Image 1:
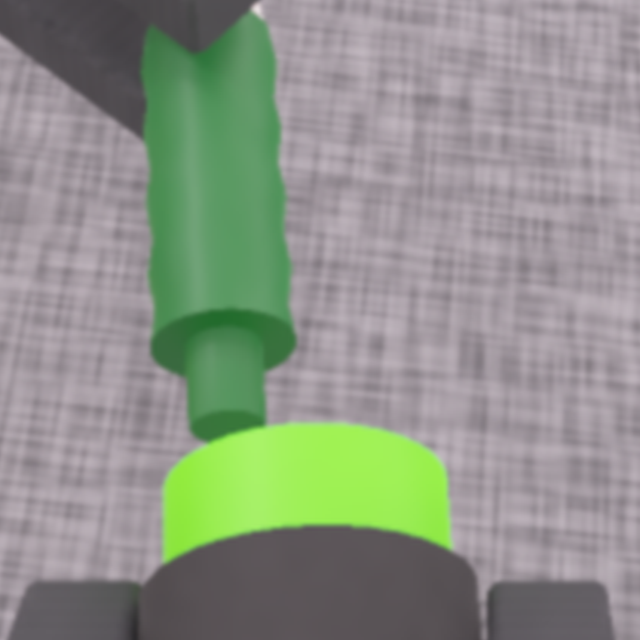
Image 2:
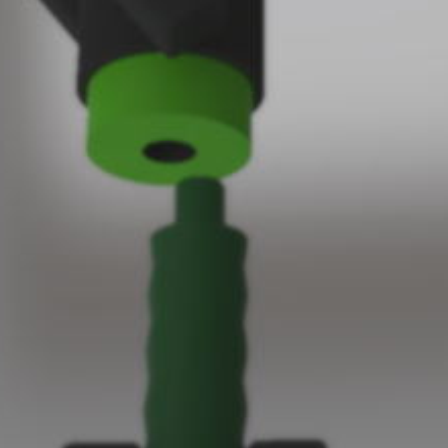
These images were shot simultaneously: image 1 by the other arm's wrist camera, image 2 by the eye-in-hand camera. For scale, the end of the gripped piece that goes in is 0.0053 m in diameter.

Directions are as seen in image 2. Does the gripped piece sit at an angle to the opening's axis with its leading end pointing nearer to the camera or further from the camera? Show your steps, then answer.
If it were straight, the gripped piece would be seen about 65° from end-on
It's seen about 63° from end-on
Its rear end leans 65 - 63 = 2° nearer to the camera, so its leading end points further from the camera
Answer: further
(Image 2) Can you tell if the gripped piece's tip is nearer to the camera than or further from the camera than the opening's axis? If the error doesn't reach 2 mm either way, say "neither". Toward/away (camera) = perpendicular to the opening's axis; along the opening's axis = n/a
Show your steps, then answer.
Image 2: leading end at (200,186), opening at (169,152)
Image 1: leading end at (227,427), opening at (306,489)
Let g be the gap along the axis, d the offset away from image 2's camera, and s the offset to the right in image 2
s ≈ 3.4 mm
In image 2 it looks 3.5 mm out along the axis: 0.9 g + 0.44 d = 3.5
In image 1 it looks -5.1 mm across the axis (right is positive): 1.0 d + 0.06 s = -5.1
Solving: g = 6.5 mm, d = -5.3 mm
Answer: nearer
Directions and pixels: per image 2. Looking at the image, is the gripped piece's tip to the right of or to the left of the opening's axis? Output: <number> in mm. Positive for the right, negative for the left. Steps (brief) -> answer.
Leading end at (200,186), opening at (169,152)
Gap along the axis ≈ 6.5 mm
Pushed straight in, it lands at (201,130)
Its miss has a component of 31.4 px to the right
Scale that way ≈ 9.34 px/mm
Offset = 31.4 / 9.34 = 3.4 mm
Answer: 3.4
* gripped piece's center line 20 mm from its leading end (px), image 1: (215,179)
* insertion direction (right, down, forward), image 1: [0.07, 0.80, -0.60]
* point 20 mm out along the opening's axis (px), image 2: (164,327)
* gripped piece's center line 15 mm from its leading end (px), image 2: (197,322)
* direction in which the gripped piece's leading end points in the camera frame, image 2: [-0.02, -0.86, 0.51]
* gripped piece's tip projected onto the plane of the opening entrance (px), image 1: (228,517)
